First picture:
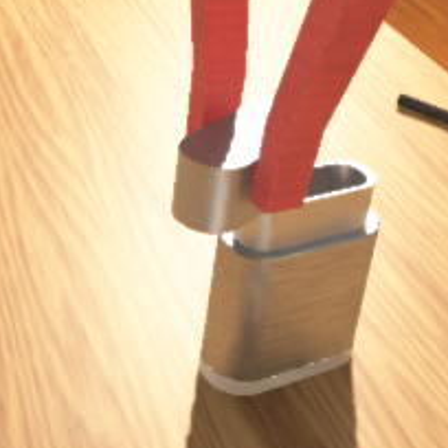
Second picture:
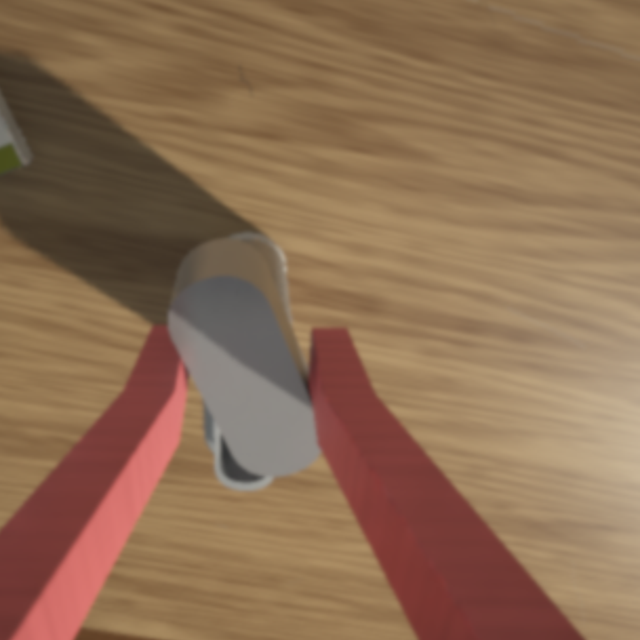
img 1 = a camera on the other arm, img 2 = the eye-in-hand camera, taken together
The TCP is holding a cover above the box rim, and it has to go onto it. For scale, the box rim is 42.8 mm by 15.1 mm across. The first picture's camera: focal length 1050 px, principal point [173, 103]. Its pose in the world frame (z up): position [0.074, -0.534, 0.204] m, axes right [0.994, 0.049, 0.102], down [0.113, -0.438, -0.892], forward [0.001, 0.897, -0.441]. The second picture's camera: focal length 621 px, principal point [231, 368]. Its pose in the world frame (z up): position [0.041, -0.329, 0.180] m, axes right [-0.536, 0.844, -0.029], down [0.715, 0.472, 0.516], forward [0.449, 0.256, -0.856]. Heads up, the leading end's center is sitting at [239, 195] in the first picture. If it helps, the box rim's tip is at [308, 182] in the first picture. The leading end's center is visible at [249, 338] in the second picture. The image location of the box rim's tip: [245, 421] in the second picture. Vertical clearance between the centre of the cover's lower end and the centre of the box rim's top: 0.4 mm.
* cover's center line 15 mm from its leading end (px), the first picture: [246, 145]
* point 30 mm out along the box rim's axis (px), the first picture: [327, 84]
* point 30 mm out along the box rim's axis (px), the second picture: [244, 513]
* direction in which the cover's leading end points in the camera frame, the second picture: [0.02, -0.52, 0.85]
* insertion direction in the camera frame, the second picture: [0.03, -0.52, 0.86]
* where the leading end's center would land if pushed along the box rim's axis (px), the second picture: [249, 337]
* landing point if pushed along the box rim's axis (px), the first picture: [239, 197]

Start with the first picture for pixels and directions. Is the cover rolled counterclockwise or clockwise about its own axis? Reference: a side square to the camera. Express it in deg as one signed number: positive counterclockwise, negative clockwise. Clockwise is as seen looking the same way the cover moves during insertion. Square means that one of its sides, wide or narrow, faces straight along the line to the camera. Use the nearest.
-30

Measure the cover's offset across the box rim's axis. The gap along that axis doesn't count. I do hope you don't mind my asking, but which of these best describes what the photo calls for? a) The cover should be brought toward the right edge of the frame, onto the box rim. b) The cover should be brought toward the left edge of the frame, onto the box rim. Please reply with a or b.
a

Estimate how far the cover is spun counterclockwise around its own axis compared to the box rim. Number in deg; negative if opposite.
22

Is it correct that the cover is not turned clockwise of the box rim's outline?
Yes

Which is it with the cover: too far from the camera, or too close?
Too close to the camera, 14.0 mm.

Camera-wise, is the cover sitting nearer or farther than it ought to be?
nearer

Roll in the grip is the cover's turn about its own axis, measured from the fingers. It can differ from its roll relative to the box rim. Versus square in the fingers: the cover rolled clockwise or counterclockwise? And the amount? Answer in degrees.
counterclockwise, 22 deg

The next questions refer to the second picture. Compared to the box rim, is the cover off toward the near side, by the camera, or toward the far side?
Toward the near side, 22.6 mm.

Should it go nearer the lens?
No
